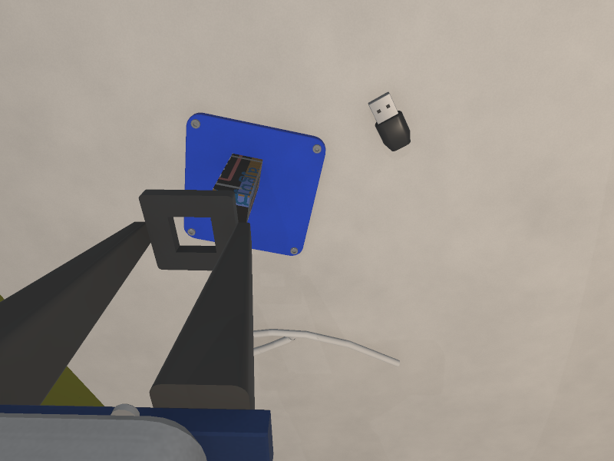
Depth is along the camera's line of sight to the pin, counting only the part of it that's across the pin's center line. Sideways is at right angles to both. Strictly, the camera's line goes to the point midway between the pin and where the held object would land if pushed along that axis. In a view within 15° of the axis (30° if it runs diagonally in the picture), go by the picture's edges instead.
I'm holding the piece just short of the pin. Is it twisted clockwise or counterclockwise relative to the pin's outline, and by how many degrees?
Counterclockwise, 12 degrees.
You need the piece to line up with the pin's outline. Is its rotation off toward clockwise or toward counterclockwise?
It's off toward counterclockwise.
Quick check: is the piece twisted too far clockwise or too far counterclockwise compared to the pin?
counterclockwise
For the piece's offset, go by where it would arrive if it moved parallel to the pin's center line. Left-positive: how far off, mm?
9.7 mm
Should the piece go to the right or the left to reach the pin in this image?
The right
